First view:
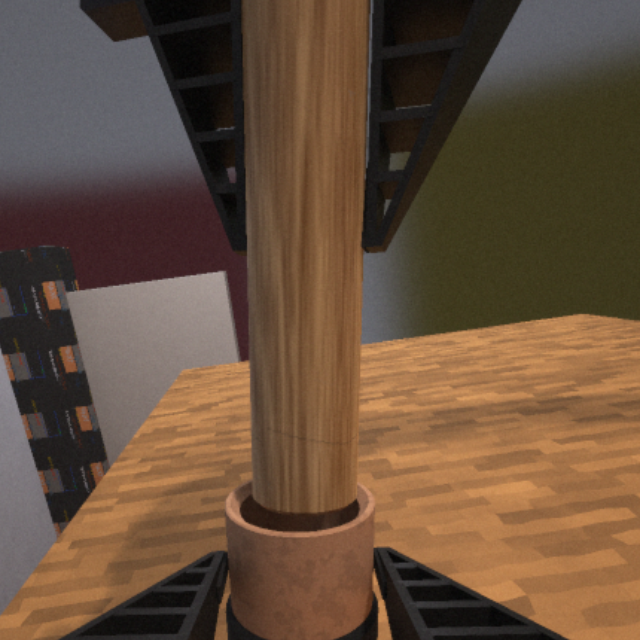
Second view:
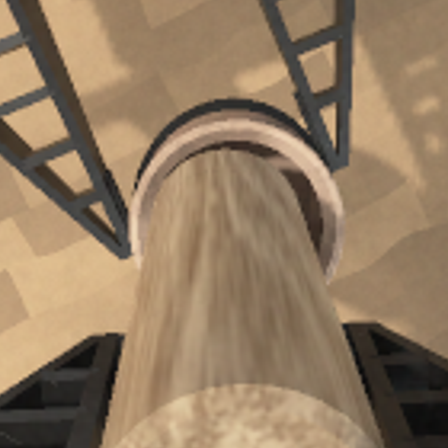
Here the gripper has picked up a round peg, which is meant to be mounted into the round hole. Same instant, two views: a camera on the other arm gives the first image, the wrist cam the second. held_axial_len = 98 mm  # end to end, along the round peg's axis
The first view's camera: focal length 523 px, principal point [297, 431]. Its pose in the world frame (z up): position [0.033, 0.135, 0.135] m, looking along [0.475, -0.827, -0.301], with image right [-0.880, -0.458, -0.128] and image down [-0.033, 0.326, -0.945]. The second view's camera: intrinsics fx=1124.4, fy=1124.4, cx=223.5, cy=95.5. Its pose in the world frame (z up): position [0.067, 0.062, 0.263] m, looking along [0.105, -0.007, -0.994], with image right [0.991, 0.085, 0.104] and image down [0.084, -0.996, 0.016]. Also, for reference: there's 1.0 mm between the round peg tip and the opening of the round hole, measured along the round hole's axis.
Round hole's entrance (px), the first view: [299, 498]
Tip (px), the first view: [304, 497]
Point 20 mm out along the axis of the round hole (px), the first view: [297, 415]
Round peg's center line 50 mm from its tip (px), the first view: [305, 268]
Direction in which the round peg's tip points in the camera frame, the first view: [0.00, 0.97, 0.24]
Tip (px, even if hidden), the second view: [225, 221]
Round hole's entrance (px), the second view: [237, 228]
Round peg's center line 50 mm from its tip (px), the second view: [232, 325]
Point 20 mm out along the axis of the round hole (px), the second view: [239, 251]
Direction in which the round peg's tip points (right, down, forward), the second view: [-0.01, -0.13, 0.99]
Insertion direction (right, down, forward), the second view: [0.00, -0.05, 1.00]
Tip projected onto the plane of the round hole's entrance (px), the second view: [225, 220]
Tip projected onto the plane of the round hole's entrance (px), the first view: [304, 501]
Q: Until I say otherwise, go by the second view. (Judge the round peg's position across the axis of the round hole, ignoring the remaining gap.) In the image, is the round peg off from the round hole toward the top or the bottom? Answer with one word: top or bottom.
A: top
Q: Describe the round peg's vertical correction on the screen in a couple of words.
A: Move it down
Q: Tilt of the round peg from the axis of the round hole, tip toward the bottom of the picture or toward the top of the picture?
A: Up
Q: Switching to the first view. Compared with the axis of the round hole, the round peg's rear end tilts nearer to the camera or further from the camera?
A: Further
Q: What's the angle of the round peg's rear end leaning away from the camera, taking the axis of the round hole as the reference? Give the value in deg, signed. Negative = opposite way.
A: 4
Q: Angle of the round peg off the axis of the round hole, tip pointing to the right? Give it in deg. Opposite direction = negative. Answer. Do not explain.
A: -1
